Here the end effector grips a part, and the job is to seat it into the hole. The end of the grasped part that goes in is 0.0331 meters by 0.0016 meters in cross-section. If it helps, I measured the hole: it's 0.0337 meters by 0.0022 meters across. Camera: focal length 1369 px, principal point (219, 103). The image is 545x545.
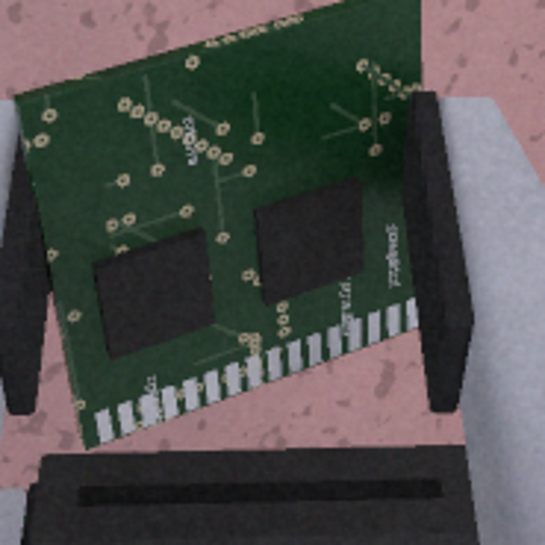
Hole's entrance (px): (259, 492)
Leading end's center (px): (257, 381)
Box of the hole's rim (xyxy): [77, 478, 443, 506]
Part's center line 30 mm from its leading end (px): (230, 100)
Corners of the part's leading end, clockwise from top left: (80, 440), (414, 317), (423, 327), (85, 452)
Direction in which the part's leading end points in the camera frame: [0.08, 0.84, 0.54]
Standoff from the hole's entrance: 11.1 mm
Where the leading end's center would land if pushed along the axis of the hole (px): (260, 458)
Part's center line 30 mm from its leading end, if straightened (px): (248, 124)
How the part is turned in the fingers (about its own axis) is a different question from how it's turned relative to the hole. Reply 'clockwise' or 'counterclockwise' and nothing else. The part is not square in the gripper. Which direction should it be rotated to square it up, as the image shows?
clockwise
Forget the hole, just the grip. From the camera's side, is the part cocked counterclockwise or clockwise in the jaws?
counterclockwise
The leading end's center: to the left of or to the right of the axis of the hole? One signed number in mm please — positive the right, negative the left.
+0.2
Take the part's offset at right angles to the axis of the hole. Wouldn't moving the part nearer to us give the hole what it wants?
Yes
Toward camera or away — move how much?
3.8 mm toward the camera.
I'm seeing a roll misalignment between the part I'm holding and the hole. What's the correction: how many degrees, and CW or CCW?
24° CW
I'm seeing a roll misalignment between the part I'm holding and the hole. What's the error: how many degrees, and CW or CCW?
24° CCW
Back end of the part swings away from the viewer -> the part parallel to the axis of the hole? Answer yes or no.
No
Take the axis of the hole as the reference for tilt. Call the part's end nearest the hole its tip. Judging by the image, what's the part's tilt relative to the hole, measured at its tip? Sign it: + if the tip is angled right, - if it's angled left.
2°
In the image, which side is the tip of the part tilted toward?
Right
